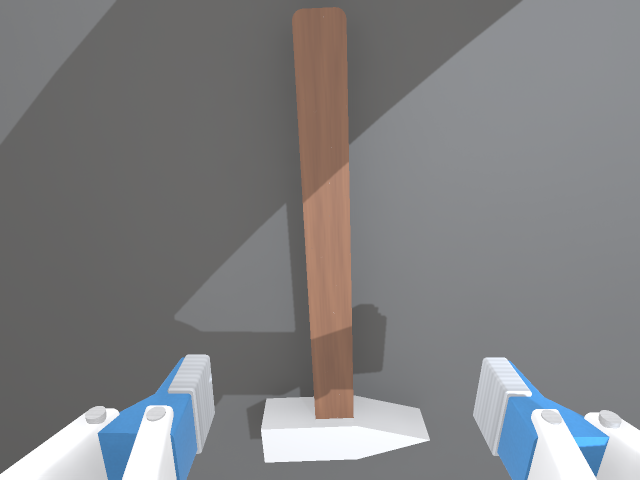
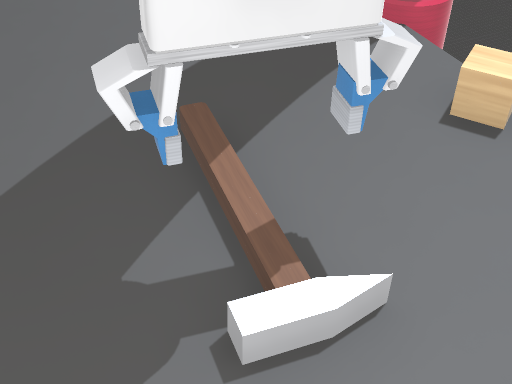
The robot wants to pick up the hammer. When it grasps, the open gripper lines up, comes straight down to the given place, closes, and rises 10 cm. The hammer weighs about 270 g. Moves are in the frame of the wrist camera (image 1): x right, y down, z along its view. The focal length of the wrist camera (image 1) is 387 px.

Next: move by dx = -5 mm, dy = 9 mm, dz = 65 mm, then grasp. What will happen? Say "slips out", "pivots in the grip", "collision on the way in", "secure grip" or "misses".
secure grip

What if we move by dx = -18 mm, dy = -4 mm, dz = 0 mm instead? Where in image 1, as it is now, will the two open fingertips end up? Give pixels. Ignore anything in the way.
(158, 372) and (423, 374)

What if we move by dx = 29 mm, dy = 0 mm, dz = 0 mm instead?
(299, 384) and (563, 387)

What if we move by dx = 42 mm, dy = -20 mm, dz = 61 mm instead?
(333, 295) and (512, 297)

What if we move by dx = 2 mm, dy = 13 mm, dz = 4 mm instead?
(221, 419) and (478, 421)
